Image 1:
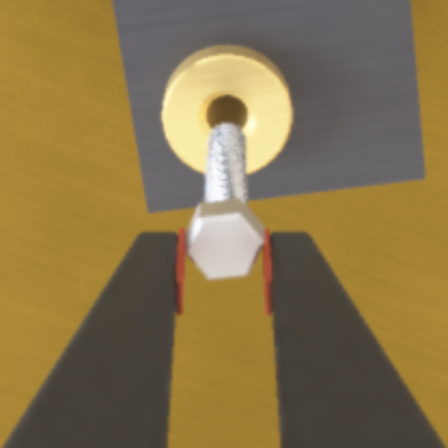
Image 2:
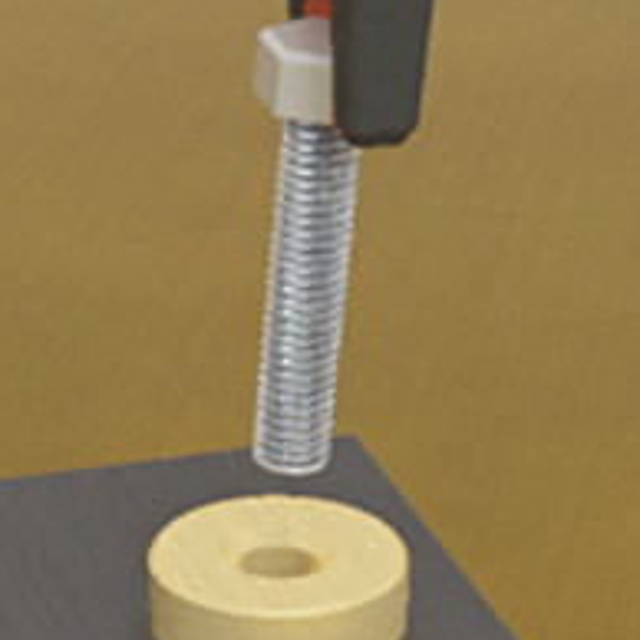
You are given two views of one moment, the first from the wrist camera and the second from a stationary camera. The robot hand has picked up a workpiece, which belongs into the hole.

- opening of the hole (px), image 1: (227, 118)
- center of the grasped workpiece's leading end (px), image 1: (227, 140)
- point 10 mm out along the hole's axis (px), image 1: (227, 140)
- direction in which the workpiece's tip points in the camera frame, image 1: [0.02, -0.46, 0.89]
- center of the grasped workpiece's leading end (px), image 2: (290, 458)
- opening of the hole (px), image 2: (278, 551)
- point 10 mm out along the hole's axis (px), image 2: (280, 435)
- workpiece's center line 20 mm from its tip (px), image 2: (313, 219)
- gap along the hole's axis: 8.0 mm
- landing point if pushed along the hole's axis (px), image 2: (288, 550)
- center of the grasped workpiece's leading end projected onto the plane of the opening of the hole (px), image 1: (227, 122)
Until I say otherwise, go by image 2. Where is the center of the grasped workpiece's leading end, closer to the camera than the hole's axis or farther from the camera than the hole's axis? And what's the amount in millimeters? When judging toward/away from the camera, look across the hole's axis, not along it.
0.2 mm farther
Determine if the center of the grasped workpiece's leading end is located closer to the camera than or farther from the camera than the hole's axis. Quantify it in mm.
0.2 mm farther
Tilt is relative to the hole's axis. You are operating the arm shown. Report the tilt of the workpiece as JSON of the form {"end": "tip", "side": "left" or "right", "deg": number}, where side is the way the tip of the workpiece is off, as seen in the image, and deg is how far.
{"end": "tip", "side": "left", "deg": 4}
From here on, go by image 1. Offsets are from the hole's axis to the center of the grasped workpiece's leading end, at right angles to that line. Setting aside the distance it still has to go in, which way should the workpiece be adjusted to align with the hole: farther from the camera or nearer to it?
Nearer
